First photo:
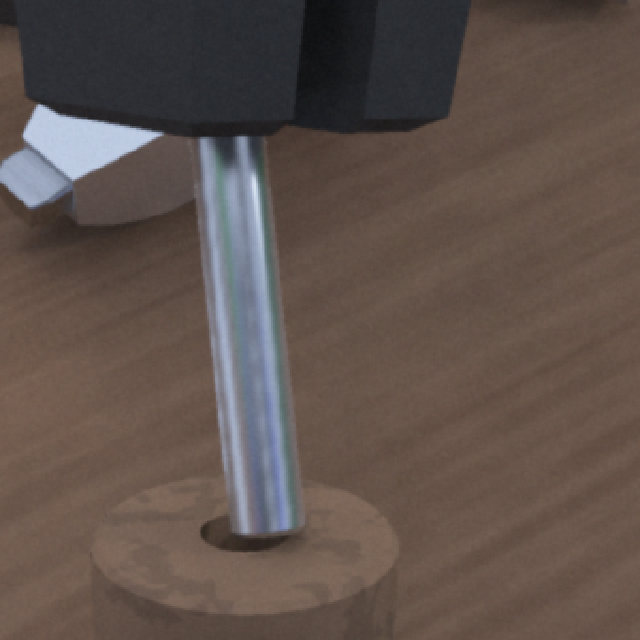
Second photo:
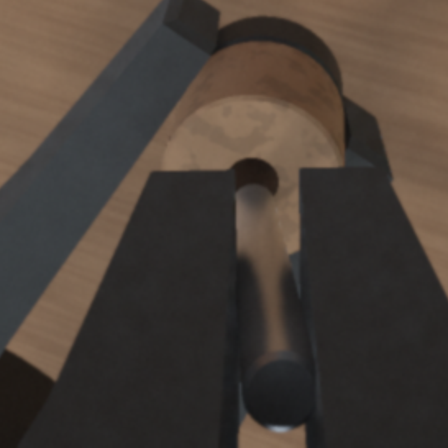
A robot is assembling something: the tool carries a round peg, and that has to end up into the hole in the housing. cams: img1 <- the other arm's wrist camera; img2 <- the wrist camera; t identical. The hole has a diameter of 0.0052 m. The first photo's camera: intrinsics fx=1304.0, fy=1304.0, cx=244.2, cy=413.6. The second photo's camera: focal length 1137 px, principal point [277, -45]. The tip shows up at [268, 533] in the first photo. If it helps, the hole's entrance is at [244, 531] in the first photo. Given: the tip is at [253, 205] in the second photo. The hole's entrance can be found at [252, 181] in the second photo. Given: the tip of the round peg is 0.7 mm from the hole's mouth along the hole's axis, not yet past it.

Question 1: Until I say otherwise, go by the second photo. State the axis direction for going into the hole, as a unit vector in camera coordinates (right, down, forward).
[0.05, -0.29, 0.95]
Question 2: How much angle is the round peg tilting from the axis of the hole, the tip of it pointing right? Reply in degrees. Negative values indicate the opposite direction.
-3
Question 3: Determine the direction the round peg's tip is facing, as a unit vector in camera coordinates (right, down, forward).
[-0.05, 0.02, 1.00]
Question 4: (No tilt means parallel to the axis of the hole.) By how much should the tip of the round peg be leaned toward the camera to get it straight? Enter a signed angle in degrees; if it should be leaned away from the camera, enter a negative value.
19°
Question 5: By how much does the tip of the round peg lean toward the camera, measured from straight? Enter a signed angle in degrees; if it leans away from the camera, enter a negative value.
-19°
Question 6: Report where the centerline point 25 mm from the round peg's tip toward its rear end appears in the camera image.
[263, 271]
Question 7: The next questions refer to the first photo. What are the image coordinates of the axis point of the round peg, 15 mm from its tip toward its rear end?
[241, 269]
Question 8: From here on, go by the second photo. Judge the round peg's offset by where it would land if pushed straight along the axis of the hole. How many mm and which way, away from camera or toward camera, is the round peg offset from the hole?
2.2 mm away from the camera.
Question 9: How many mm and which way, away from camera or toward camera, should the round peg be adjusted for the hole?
2.2 mm toward the camera.
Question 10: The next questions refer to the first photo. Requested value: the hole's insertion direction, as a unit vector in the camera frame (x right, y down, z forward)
[0.00, 0.94, 0.35]
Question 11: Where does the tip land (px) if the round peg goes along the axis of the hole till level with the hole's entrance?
[268, 545]
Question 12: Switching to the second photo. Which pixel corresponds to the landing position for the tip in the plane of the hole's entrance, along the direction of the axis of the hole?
[253, 201]
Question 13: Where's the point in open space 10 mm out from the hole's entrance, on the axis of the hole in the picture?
[244, 236]
